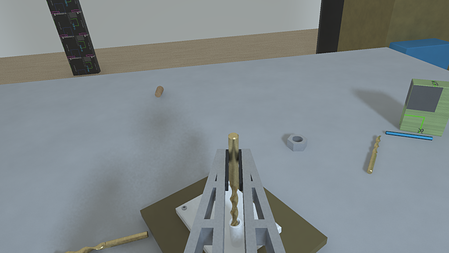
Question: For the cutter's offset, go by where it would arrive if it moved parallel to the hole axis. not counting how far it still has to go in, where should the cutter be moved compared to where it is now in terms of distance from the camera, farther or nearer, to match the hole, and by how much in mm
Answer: farther, 8.2 mm

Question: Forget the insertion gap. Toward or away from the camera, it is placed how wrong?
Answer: Too much toward the camera

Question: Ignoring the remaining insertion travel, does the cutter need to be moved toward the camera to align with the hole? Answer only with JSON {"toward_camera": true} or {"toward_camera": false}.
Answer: {"toward_camera": false}

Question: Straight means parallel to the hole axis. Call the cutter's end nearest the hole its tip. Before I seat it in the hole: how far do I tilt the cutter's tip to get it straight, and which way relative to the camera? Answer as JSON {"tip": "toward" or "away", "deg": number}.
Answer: {"tip": "toward", "deg": 6.5}

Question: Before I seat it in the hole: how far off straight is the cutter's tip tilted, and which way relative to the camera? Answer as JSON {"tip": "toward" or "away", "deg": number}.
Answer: {"tip": "away", "deg": 6.5}

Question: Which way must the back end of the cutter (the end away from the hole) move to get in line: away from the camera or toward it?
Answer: Away from the camera

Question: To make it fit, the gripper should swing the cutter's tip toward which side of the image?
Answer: Right
